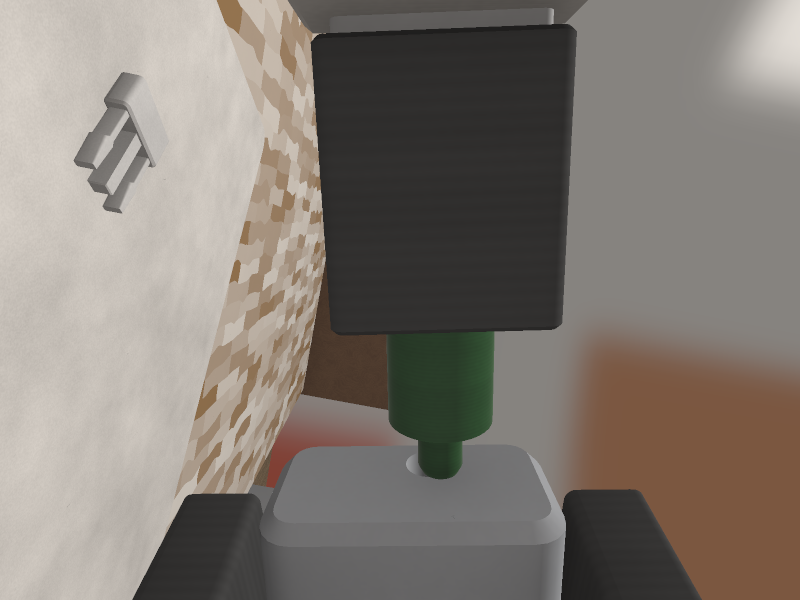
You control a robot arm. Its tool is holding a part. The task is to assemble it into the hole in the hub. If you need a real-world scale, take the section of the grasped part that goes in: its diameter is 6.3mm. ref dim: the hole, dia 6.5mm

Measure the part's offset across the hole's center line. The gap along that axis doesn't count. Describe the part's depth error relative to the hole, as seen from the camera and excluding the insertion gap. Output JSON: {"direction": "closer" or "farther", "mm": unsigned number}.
{"direction": "closer", "mm": 1.8}
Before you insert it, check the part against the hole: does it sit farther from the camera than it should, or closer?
Closer
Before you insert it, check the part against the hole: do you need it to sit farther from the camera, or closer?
Farther
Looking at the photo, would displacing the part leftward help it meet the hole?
Yes
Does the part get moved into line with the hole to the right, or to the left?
left
